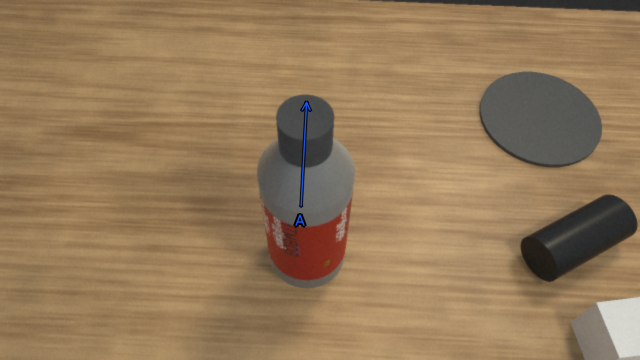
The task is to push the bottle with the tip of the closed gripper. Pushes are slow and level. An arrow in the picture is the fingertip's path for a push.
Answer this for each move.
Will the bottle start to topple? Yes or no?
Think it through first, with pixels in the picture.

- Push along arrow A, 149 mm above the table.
Center of mass: (306, 208)
Path: (301, 206) to (306, 102)
The push is 149 mm up, and the edge of the base is 27 mm past the center of mass.
Tipping takes table friction over about 0.2, and most tables have more.
Answer: Yes
